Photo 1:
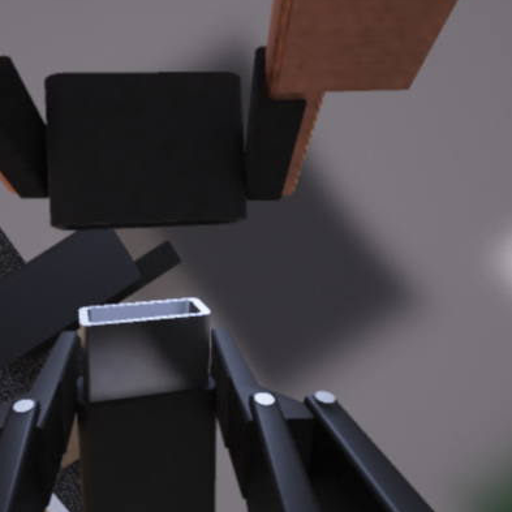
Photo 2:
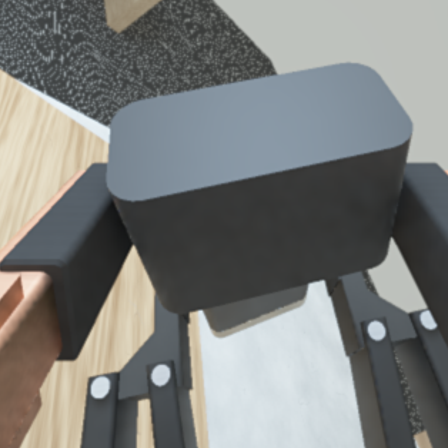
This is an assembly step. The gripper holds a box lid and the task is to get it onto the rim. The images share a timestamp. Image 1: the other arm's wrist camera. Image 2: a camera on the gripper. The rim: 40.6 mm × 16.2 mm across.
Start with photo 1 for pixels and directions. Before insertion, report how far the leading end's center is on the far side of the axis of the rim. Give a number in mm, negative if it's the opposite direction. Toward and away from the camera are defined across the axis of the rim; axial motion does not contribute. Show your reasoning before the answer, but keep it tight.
Photo 1: leading end at (149, 224), rim at (143, 310)
Photo 2: leading end at (269, 241), rim at (246, 205)
Let g be the gap along the axis, d the offset away from photo 1's camera, and s the offset to the right in photo 1
s ≈ 2.2 mm
In photo 1 it looks 21.3 mm out along the axis: 0.94 g + 0.33 d = 21.3
In photo 2 it looks -7.6 mm out along the axis: 0.44 g + 0.9 d + 0.07 s = -7.6
Solving: g = 31.0 mm, d = -23.8 mm
So: -23.8
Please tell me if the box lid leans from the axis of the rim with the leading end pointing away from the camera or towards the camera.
towards
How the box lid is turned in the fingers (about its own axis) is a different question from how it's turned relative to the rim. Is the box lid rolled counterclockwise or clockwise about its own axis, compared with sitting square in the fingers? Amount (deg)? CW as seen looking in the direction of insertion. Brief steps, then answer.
Across its leading end, its midline runs from (55, 228) to (240, 221)
Square in the fingers, that would run from (60, 229) to (243, 219)
So it's rolled about 12° counterclockwise
So: counterclockwise, 12°
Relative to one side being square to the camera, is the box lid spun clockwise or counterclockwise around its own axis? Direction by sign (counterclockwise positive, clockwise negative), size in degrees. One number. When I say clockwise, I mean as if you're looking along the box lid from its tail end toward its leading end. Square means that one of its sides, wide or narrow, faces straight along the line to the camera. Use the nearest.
+3
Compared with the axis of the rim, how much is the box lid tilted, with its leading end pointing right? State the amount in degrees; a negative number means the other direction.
+1
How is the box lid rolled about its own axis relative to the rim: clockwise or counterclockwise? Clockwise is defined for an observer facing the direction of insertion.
clockwise
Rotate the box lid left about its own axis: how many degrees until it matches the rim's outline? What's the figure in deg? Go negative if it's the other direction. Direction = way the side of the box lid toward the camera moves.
-8
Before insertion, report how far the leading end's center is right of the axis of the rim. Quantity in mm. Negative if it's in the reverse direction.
+2.2
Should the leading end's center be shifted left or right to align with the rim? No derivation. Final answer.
left
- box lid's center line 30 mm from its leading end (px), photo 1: (144, 106)
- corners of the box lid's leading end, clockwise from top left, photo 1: (45, 225), (253, 217), (230, 224), (62, 231)
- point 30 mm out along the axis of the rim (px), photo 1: (141, 217)
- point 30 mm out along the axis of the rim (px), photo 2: (242, 150)
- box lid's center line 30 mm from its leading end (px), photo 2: (258, 138)
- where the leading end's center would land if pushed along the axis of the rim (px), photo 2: (269, 286)
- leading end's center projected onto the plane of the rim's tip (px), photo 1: (151, 340)
